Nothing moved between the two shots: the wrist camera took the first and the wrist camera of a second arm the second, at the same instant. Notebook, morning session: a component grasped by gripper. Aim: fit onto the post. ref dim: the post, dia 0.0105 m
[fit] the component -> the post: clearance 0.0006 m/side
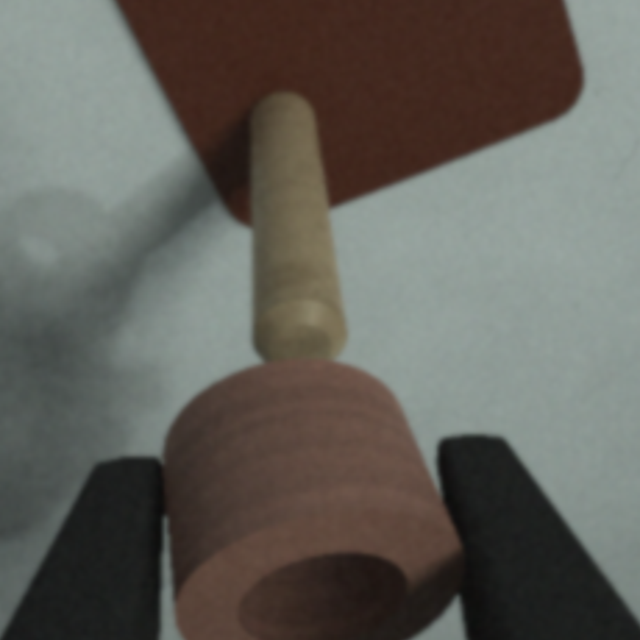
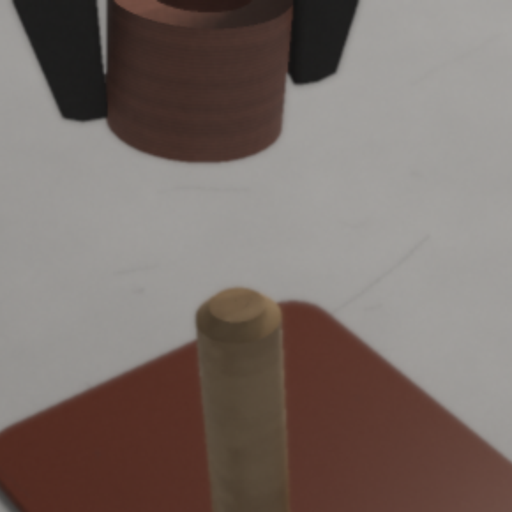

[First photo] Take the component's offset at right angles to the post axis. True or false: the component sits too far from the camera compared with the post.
False
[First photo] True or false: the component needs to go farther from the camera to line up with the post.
True
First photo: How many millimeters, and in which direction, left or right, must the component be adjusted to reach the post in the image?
2.0 mm, right
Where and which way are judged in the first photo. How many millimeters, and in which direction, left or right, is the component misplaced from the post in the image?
2.0 mm, left
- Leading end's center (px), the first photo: (285, 451)
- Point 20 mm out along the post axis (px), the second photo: (227, 162)
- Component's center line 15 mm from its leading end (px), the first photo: (322, 596)
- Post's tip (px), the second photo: (237, 304)
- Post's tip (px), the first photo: (300, 348)
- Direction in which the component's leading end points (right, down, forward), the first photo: [-0.16, -0.36, 0.92]
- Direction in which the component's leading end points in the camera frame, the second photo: [-0.09, 0.79, 0.61]
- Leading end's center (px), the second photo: (194, 123)
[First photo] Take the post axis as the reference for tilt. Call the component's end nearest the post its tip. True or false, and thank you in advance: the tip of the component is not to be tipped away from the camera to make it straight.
True
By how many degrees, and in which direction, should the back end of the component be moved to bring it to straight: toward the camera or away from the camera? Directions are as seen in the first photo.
3°, away from the camera
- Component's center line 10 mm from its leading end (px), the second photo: (198, 40)
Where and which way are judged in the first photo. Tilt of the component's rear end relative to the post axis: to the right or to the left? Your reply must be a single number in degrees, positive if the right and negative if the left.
+8
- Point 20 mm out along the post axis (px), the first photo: (312, 494)
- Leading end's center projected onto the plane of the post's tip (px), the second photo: (206, 272)
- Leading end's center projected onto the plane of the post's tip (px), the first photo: (278, 295)
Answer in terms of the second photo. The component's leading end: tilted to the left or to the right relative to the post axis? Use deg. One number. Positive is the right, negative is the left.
-7
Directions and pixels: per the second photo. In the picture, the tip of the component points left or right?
left
